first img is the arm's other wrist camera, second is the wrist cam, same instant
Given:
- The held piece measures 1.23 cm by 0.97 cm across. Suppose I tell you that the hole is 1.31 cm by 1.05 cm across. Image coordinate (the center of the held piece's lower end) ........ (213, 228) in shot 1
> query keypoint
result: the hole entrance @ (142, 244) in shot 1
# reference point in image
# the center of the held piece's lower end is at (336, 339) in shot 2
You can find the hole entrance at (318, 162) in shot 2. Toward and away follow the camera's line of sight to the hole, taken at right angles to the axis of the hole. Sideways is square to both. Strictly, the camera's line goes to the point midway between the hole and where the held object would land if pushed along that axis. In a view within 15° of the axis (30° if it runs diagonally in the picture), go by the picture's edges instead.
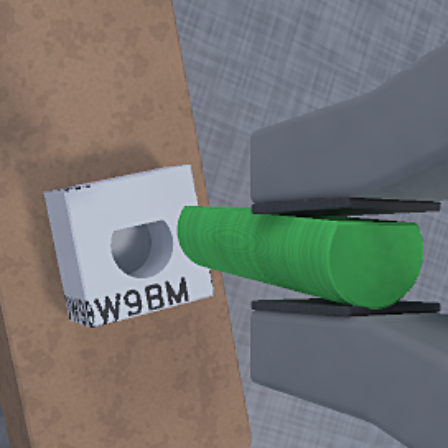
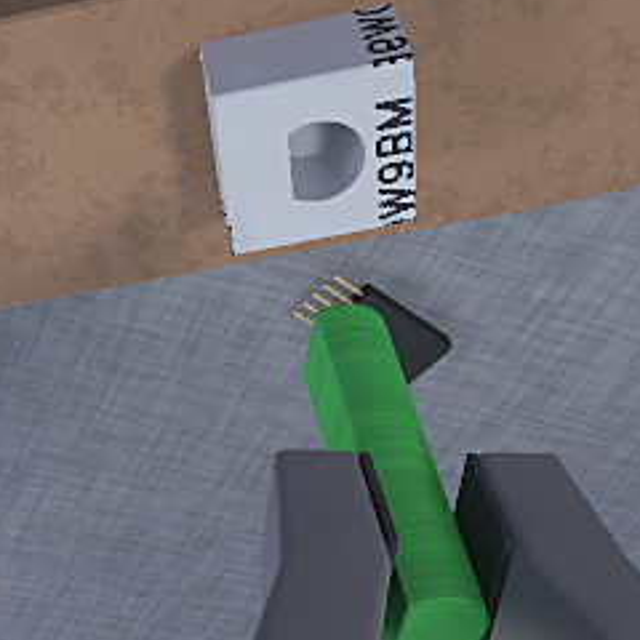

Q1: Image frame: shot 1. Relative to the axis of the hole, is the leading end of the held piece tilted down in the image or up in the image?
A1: Up
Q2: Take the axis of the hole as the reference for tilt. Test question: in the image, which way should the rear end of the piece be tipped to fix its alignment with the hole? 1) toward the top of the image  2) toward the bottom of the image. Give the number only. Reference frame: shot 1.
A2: 1
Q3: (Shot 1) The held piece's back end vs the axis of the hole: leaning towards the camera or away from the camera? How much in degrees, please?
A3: Towards, 2.8°
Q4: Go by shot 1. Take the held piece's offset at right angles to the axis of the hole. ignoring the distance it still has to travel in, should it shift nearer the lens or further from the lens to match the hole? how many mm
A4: further from the lens, 2.5 mm
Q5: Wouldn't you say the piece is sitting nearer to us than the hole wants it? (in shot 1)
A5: Yes
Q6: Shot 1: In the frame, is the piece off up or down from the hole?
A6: up
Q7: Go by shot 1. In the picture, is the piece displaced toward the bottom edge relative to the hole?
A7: No
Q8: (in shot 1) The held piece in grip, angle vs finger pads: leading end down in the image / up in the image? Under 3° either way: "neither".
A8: Up
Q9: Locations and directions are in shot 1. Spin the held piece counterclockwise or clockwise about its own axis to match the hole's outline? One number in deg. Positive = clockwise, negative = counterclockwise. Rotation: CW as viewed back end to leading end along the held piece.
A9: -12.9
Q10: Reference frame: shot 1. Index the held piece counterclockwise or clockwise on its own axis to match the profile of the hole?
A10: Counterclockwise
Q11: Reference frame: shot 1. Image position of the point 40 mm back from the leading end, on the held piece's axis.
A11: (352, 250)
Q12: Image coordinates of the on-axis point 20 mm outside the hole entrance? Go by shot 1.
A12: (185, 248)
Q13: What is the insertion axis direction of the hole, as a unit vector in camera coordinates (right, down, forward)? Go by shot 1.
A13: [-0.35, -0.04, 0.94]
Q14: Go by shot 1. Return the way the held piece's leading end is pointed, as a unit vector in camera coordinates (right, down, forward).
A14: [-0.30, -0.09, 0.95]
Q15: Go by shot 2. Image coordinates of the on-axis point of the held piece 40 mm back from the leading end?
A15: (418, 596)
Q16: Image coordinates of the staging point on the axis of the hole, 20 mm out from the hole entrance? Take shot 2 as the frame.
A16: (345, 249)
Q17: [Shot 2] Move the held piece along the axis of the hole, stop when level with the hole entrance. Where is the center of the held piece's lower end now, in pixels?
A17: (290, 176)
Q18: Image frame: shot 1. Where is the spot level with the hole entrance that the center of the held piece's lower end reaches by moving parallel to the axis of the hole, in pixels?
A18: (131, 226)
